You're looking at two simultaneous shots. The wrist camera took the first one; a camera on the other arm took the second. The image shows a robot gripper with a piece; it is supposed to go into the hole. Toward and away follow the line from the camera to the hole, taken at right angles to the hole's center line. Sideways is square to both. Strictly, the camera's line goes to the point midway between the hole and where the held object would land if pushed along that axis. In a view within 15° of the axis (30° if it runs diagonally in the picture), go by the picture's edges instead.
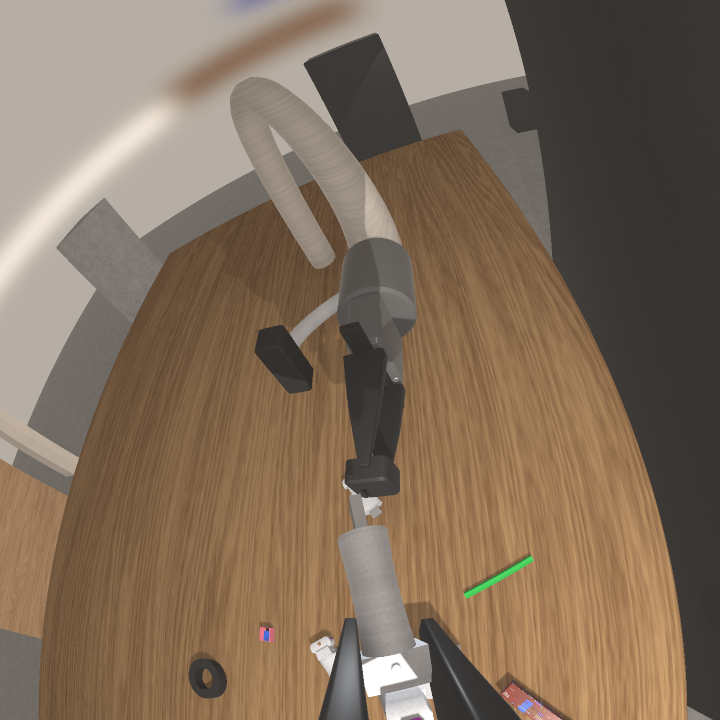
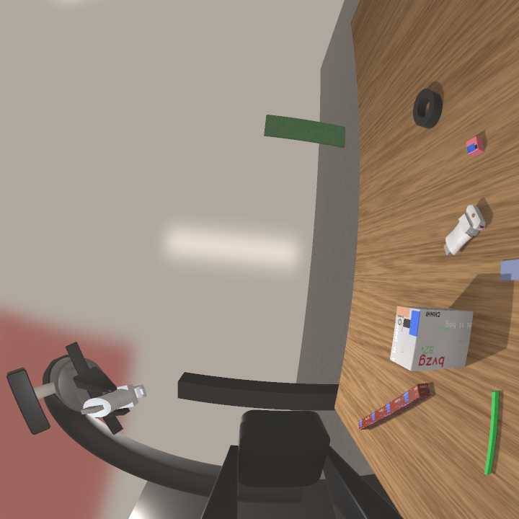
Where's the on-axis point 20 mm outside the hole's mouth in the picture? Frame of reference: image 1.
(365, 522)
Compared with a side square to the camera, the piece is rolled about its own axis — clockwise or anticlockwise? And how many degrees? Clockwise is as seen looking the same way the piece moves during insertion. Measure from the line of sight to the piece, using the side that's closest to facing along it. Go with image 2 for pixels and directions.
anticlockwise, 11 deg
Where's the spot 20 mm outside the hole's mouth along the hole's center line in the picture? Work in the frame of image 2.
(284, 402)
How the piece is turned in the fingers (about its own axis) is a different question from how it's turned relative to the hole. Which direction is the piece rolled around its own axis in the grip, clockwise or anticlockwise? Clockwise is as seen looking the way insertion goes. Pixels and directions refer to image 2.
anticlockwise
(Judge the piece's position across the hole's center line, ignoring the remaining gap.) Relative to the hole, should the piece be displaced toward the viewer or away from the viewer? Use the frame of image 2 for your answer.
Toward the viewer
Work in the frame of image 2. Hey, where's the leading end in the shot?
(87, 411)
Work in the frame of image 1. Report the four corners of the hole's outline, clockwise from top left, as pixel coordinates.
(359, 489), (365, 489), (373, 495), (367, 496)
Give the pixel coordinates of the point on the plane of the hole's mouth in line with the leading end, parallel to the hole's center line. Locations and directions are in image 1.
(360, 372)
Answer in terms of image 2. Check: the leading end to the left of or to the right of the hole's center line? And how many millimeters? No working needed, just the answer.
left, 93 mm
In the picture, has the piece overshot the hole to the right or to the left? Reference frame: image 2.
It has overshot to the left.
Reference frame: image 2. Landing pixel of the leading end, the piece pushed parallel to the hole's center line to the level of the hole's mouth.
(49, 449)
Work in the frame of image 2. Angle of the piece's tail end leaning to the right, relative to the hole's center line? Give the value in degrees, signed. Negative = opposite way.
12
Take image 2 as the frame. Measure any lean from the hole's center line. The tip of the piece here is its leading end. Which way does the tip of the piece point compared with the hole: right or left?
Left
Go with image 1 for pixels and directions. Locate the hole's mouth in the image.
(366, 492)
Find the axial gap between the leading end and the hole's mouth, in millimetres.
47 mm
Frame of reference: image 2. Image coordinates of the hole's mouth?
(290, 426)
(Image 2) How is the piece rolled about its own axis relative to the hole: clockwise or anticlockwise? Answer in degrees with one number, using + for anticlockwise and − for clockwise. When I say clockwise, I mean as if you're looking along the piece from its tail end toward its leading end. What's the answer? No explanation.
-23
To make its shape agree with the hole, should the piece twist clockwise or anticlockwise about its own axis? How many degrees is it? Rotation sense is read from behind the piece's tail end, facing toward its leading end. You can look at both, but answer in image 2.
anticlockwise, 23 deg
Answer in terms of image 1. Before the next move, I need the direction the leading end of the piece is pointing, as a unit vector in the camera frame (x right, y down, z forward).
[-0.21, -0.80, 0.57]
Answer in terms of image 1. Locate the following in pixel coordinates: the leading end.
(354, 500)
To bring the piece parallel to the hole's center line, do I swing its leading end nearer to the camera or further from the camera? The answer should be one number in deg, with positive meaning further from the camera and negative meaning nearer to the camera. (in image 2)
8
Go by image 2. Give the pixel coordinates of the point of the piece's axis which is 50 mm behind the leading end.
(124, 396)
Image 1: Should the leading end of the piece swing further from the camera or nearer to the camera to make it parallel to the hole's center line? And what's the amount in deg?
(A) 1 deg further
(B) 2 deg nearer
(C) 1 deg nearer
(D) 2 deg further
D
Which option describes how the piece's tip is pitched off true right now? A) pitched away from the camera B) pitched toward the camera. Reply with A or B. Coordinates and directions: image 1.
B
